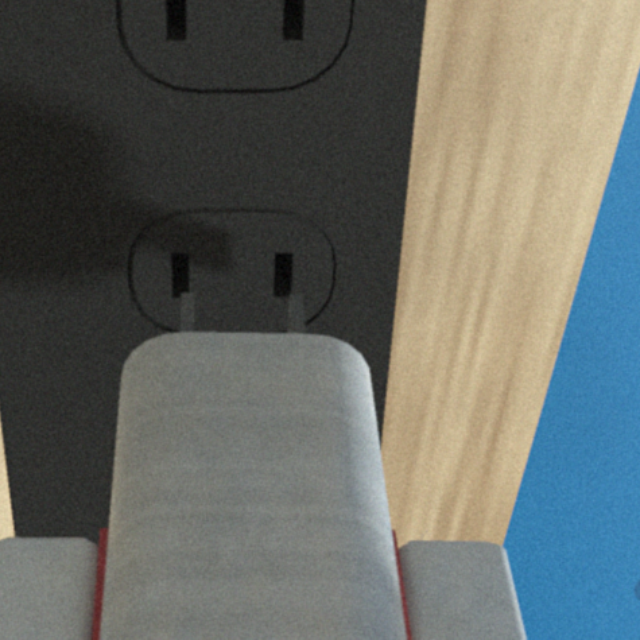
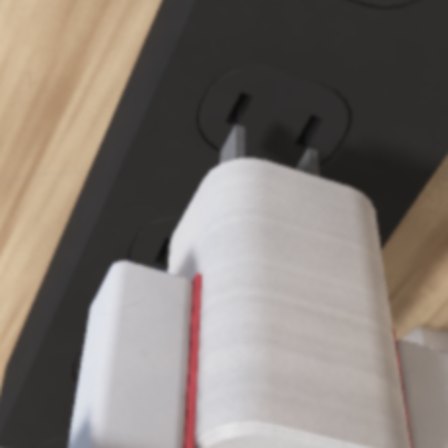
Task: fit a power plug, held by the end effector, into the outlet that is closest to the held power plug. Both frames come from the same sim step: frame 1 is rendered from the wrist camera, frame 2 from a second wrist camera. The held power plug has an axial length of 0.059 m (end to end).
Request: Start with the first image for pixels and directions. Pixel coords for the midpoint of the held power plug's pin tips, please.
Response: [241, 312]

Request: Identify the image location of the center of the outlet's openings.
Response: [231, 275]

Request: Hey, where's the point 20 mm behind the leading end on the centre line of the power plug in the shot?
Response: [244, 436]

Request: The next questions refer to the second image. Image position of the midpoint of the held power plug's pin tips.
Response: [268, 149]

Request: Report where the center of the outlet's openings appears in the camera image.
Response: [274, 120]

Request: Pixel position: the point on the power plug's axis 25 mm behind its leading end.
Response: [273, 270]

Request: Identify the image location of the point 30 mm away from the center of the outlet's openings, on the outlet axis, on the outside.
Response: [279, 256]

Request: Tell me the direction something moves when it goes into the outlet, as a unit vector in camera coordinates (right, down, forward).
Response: [-0.01, -0.56, 0.83]

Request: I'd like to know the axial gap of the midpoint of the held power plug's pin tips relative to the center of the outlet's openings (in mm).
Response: 7 mm

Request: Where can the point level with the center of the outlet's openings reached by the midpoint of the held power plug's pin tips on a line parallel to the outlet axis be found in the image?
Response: [268, 120]

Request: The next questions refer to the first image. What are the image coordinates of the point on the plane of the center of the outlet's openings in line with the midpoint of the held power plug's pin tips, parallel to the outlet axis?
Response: [239, 272]

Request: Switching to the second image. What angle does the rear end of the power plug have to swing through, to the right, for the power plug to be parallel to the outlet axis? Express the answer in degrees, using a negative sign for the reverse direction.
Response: 0

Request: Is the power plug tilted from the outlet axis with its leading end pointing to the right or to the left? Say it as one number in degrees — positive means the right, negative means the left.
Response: 0

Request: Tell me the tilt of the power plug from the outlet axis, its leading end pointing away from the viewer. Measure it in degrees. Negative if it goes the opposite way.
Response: -1

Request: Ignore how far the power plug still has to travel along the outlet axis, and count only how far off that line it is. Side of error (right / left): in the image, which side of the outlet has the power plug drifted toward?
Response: Left

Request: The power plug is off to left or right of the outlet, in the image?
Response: Left
